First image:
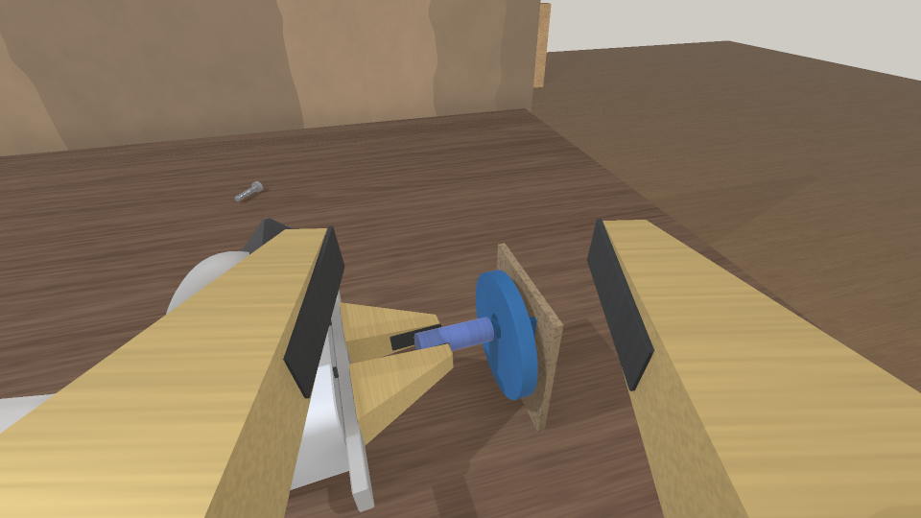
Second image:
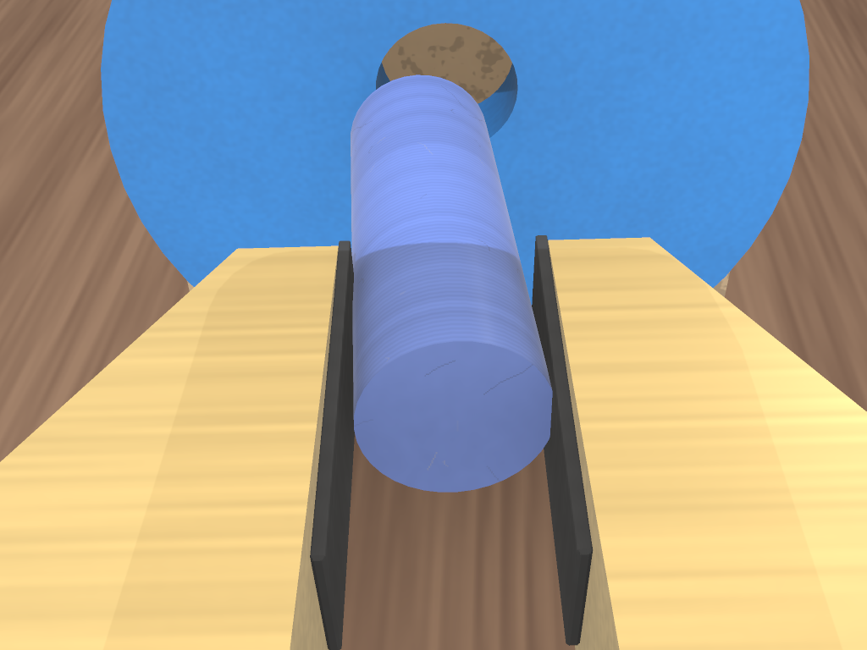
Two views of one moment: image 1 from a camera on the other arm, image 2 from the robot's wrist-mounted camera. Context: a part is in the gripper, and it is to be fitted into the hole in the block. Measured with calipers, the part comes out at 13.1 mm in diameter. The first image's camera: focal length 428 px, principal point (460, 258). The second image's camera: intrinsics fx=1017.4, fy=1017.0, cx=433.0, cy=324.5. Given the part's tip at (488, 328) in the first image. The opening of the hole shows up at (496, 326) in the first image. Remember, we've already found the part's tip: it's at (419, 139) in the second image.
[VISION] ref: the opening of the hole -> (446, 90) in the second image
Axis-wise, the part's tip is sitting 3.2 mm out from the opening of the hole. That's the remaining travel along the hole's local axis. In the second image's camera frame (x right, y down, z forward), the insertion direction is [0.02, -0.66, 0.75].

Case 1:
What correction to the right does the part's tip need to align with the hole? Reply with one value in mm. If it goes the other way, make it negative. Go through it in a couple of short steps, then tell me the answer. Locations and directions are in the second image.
Tip at (419, 139), hole at (446, 90)
Gap along the axis ≈ 3.2 mm
Pushed straight in, it lands at (419, 122)
Its miss has a component of 25.7 px to the left
Scale that way ≈ 10.35 px/mm
Offset = 25.7 / 10.35 = 2.5 mm
Answer: 2.5
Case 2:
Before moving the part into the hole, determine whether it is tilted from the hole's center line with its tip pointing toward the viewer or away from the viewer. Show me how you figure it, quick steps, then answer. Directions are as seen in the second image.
Tip at (419, 139)
30 mm back along its center line: (443, 329)
If it were straight, that would be at (408, 355)
The difference has a component of 24.7 px toward the viewer
At about 10.11 px/mm, that's 24.7 / 10.11 = 2.4 mm
Its back end leans asin(2.4 / 30) = 5° that way, so its tip points away from the viewer
Answer: away
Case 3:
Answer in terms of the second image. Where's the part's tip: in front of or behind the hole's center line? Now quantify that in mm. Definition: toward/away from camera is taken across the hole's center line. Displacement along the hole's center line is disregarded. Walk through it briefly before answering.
The second image: tip at (419, 139), hole at (446, 90)
The first image: tip at (488, 328), hole at (496, 326)
Let g be the gap along the axis, d the offset away from the second image's camera, and s the offset to the right in the second image
s ≈ -2.5 mm
In the second image it looks 4.6 mm out along the axis: 0.48 g + 0.88 d + 0.02 s = 4.6
In the first image it looks 4.3 mm out along the axis: 0.96 g + 0.22 d - 0.18 s = 4.3
Solving: g = 3.2 mm, d = 3.5 mm
Answer: 3.5 mm behind
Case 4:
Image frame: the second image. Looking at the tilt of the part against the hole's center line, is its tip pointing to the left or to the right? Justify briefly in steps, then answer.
Tip at (419, 139)
30 mm back along its center line: (443, 329)
If it were straight, that would be at (408, 355)
The difference has a component of 34.4 px to the right
At about 13.75 px/mm, that's 34.4 / 13.75 = 2.5 mm
Its back end leans asin(2.5 / 30) = 5° that way, so its tip points to the left
Answer: left
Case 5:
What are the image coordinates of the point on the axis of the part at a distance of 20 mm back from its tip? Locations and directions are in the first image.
(454, 337)
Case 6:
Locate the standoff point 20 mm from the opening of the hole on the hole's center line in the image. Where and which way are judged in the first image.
(460, 334)
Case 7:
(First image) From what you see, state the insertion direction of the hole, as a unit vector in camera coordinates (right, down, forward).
[0.96, -0.18, 0.23]
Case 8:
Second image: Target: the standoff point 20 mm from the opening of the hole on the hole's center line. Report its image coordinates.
(445, 211)
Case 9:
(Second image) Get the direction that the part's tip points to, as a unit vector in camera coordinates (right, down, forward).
[-0.07, -0.60, 0.80]
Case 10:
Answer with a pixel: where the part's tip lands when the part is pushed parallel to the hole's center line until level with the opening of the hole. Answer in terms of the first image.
(494, 327)
